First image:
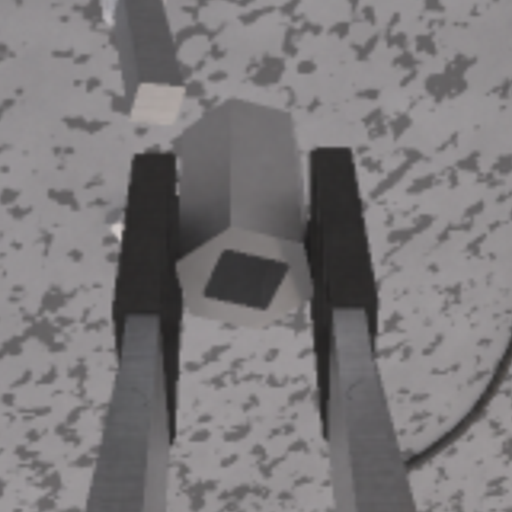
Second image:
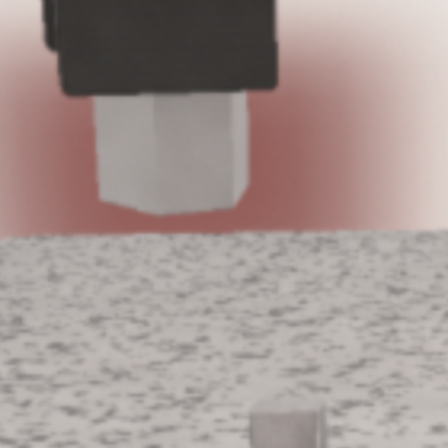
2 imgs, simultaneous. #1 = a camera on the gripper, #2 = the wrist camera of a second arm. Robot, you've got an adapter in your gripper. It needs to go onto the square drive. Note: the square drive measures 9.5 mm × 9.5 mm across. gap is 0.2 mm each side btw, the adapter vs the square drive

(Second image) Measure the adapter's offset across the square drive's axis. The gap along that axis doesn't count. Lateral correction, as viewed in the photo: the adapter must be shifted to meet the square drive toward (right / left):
Right
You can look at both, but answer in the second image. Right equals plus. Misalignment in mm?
-13.7 mm
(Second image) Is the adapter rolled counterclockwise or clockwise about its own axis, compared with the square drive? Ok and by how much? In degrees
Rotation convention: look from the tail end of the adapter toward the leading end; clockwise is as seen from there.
1° clockwise
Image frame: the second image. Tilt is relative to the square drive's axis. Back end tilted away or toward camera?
toward
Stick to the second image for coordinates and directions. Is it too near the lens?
No
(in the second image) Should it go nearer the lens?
Yes
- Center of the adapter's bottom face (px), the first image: (242, 144)
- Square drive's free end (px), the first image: (157, 104)
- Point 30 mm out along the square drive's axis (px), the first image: (181, 222)
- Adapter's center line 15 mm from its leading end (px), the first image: (244, 215)
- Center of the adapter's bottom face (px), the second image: (175, 193)
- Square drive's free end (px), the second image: (288, 405)
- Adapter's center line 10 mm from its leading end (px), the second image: (172, 118)
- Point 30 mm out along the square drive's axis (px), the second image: (278, 176)
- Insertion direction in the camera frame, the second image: [0.03, 0.95, 0.32]
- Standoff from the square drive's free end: 27.6 mm
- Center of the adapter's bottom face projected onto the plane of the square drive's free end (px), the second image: (187, 396)
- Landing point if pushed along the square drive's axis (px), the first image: (211, 45)
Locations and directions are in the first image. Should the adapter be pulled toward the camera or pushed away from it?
pushed
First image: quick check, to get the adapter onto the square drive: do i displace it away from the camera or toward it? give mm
away from the camera, 10.3 mm
